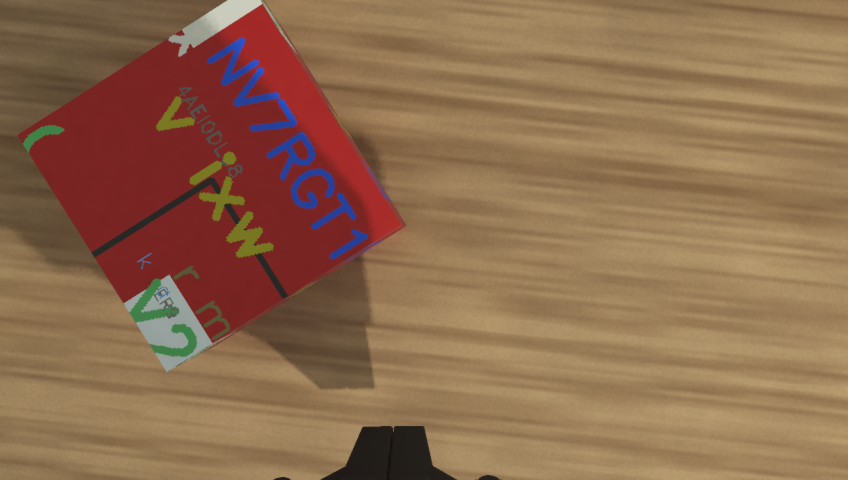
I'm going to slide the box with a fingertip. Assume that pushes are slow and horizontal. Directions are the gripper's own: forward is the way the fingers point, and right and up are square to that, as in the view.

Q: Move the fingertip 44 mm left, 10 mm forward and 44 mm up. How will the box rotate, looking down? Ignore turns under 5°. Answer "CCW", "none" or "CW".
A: CW

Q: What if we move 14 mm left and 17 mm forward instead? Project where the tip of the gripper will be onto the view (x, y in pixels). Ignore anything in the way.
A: (344, 417)

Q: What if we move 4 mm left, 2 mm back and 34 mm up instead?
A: (371, 326)

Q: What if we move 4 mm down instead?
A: (394, 471)

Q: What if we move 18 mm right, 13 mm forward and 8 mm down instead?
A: (468, 454)
